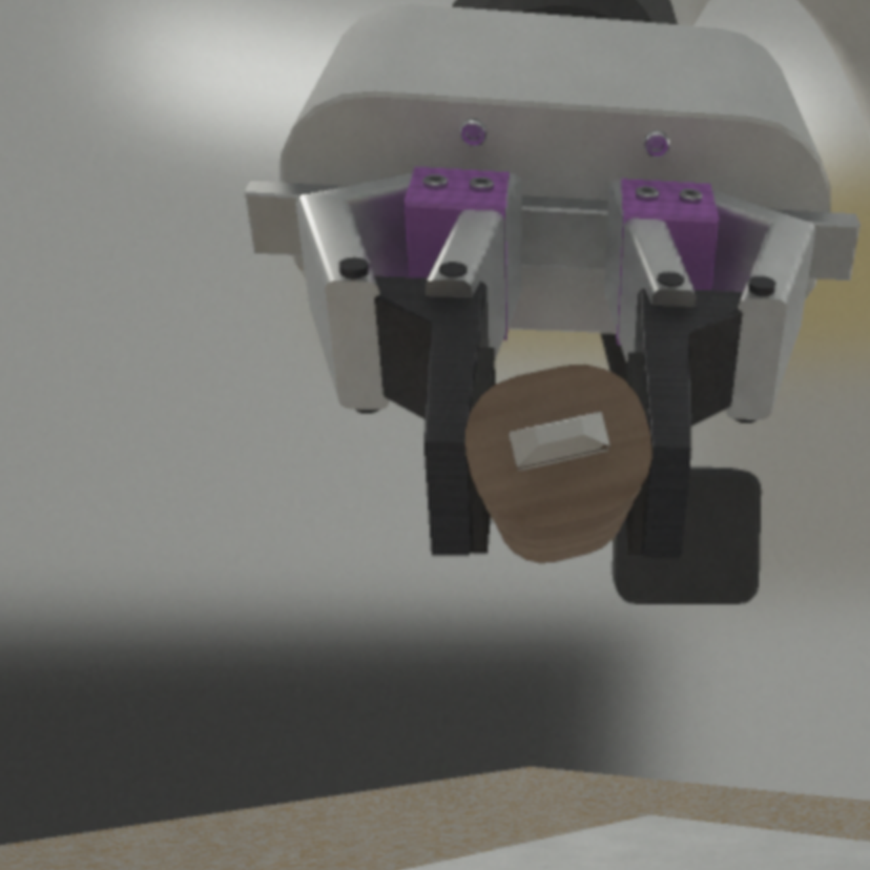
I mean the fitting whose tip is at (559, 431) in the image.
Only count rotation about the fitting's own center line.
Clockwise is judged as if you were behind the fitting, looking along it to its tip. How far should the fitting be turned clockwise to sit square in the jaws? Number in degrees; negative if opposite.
-14.4
